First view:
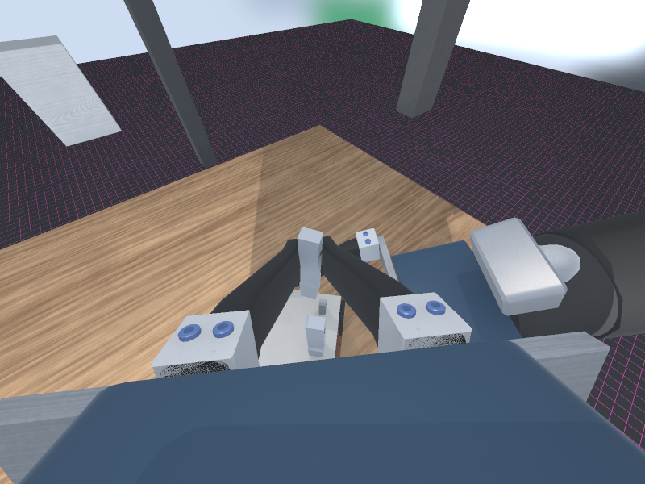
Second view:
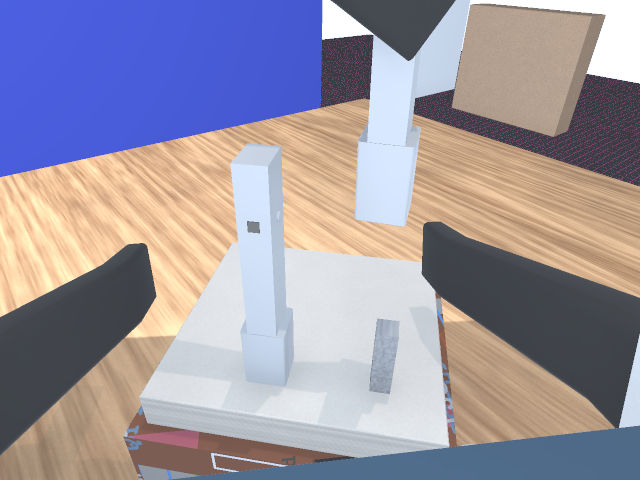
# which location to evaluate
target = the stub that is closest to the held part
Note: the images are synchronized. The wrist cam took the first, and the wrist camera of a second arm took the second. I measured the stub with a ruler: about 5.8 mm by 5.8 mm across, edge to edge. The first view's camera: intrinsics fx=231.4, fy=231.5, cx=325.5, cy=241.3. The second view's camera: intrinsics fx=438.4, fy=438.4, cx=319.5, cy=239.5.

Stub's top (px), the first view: (322, 302)
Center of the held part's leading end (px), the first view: (310, 290)
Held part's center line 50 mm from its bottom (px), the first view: (310, 253)
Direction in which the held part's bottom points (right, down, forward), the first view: [-0.06, 0.59, 0.81]
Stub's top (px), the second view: (387, 327)
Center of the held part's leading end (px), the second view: (383, 210)
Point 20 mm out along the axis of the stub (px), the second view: (396, 265)
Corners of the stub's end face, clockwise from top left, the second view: (377, 318), (399, 321), (399, 336), (376, 334)
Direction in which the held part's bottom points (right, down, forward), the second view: [0.01, 0.82, 0.57]
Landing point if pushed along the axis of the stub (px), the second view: (373, 303)
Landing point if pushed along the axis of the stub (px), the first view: (311, 305)
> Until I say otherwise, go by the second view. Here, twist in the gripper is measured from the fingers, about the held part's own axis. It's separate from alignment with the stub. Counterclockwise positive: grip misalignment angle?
-21.3°
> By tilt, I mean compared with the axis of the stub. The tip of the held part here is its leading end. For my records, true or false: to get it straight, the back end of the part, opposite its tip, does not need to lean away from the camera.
False
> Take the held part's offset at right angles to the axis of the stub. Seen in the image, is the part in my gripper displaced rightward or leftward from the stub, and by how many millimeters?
Leftward, 5 mm
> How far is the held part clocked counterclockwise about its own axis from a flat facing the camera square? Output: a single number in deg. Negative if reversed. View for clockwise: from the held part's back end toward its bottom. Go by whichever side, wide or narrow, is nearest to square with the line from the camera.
-7.0
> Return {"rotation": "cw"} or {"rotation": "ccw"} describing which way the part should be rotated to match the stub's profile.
{"rotation": "ccw"}
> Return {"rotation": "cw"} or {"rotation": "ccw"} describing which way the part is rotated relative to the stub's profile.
{"rotation": "cw"}
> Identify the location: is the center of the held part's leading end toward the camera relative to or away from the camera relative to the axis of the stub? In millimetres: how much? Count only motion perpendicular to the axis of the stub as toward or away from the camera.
Away, 9 mm
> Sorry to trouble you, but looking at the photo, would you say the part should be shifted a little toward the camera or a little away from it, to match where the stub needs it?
toward
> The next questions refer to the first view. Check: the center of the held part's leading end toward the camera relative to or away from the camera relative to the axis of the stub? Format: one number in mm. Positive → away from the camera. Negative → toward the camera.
-3
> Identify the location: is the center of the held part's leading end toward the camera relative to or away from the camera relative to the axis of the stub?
Toward
